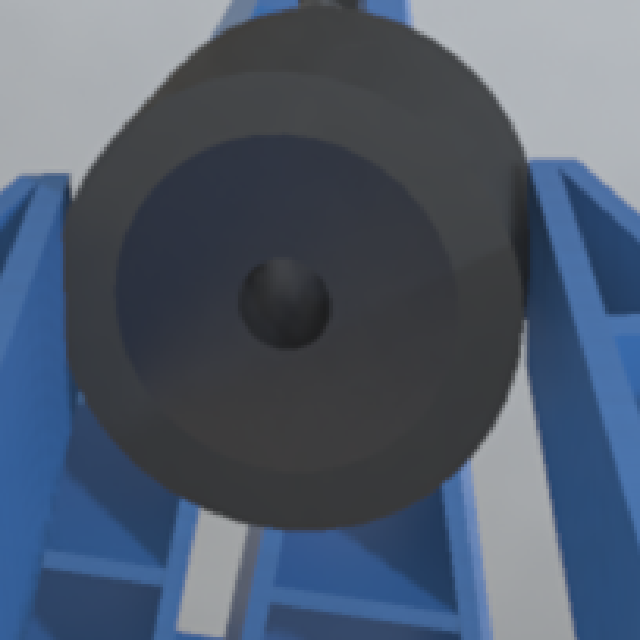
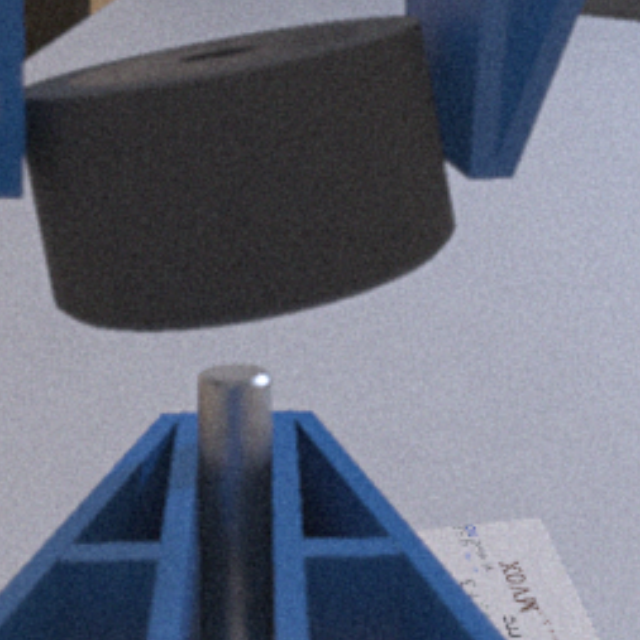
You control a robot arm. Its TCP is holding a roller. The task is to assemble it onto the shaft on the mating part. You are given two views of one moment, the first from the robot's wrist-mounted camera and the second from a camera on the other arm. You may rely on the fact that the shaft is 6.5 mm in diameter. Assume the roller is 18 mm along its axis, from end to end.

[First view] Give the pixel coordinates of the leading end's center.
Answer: (330, 205)

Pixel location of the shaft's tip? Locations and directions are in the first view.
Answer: (315, 117)

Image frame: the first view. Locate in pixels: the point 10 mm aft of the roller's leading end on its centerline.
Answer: (306, 257)

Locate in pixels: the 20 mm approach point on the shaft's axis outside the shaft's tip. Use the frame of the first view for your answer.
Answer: (312, 194)

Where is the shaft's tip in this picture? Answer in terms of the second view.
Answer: (234, 372)

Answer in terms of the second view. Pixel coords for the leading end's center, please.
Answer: (256, 263)

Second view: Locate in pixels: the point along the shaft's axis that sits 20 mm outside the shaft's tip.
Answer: (231, 142)

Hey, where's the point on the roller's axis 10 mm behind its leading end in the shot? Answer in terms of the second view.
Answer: (235, 147)

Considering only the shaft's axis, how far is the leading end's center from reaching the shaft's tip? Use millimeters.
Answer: 10.1 mm

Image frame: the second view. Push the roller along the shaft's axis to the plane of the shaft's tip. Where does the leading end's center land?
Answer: (258, 384)

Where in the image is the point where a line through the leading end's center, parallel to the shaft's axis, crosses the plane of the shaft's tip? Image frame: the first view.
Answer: (330, 165)

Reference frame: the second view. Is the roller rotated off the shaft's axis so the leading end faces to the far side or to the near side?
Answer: Far side

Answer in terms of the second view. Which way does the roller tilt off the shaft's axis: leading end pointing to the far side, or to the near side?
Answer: Far side

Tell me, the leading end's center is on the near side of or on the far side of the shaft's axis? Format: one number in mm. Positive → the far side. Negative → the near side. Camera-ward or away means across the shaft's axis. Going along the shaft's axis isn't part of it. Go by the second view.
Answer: -4.1

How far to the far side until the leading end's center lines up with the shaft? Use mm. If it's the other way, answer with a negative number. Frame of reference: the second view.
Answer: 4.1

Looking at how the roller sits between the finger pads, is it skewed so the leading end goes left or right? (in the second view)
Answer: Right

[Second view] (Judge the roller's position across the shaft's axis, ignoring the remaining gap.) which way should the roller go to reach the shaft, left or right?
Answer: left

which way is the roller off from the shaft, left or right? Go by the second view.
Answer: right
